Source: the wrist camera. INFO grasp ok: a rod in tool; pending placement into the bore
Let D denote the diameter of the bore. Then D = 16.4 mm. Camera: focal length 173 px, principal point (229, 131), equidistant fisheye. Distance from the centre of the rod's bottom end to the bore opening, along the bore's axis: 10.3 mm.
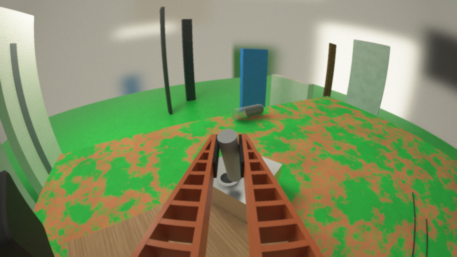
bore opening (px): (228, 177)
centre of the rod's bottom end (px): (235, 175)
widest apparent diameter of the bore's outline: 16 px
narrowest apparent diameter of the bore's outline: 11 px
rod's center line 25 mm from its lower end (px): (232, 159)
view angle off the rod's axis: 33°
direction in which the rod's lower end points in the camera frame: [0.14, 0.73, 0.67]
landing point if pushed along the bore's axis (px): (235, 182)
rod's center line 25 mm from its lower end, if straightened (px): (235, 154)
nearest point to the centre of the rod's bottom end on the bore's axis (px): (228, 170)
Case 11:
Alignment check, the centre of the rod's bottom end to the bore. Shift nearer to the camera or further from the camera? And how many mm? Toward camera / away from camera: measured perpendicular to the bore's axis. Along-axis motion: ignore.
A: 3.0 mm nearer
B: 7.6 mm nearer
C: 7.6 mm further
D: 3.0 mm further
C
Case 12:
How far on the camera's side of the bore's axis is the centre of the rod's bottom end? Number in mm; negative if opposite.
7.6
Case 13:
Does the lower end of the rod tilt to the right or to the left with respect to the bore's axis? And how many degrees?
7° right
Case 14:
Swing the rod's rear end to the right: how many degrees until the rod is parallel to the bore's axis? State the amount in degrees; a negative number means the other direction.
7
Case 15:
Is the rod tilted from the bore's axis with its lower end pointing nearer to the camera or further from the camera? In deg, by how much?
15° further
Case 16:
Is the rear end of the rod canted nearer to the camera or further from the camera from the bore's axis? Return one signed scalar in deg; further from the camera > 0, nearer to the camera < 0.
-15
